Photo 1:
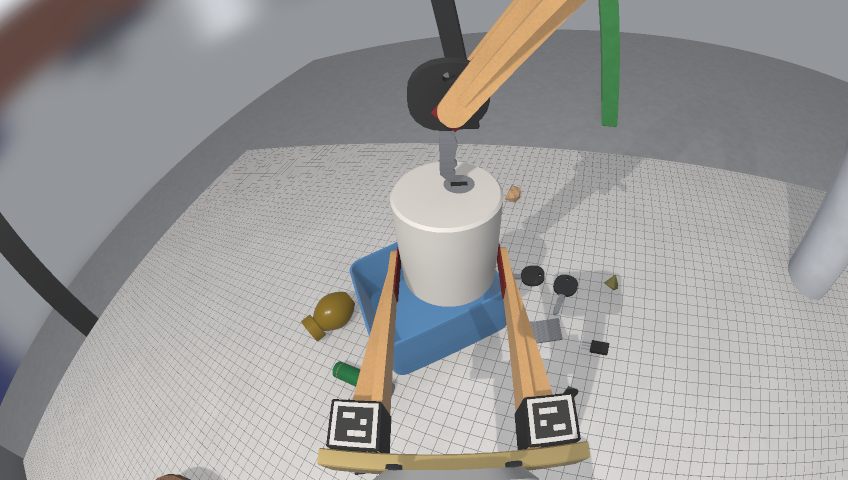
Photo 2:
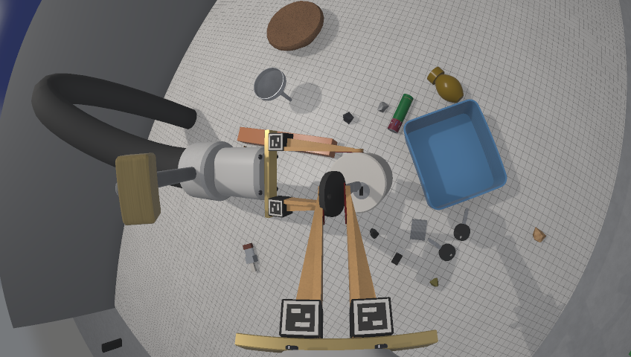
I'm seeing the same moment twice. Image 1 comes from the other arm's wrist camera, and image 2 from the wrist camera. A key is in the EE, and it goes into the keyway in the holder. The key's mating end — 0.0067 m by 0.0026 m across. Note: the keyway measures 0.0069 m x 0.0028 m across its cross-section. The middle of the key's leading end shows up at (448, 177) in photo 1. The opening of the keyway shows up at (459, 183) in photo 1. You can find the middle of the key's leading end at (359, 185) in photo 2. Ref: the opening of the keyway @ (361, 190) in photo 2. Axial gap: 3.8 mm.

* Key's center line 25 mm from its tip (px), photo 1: (448, 127)
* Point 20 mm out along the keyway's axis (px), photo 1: (458, 140)
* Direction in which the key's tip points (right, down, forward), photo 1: [0.03, 0.55, 0.83]
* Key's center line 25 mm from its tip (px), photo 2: (343, 190)
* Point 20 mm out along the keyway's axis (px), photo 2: (354, 194)
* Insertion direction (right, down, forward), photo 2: [0.35, -0.09, 0.93]
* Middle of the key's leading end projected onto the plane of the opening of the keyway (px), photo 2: (360, 185)
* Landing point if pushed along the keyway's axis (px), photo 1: (448, 185)

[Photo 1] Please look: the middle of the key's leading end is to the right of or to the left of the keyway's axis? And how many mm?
Left, 4.2 mm

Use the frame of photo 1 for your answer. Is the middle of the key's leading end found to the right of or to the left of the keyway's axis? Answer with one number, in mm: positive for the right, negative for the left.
-4.2

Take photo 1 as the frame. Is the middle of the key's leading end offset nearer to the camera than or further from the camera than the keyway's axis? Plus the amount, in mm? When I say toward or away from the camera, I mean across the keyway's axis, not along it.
Nearer, 0.7 mm

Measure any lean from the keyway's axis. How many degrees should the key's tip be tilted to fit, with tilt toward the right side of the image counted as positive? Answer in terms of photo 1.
2°

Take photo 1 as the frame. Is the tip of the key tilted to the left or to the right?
The tip is tilted to the left.

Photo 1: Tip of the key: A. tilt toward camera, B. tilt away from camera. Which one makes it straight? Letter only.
A

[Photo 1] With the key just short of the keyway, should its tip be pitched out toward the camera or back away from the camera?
Out toward the camera

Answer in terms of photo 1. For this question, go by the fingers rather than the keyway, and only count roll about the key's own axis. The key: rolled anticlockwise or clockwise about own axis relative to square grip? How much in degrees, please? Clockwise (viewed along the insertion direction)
0°

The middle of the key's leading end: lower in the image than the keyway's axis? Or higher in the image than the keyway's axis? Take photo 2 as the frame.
Higher

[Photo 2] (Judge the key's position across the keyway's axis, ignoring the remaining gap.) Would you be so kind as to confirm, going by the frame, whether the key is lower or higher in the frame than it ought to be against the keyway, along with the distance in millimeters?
Higher, 4.2 mm

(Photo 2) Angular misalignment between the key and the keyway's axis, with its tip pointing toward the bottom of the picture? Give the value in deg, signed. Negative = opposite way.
-1
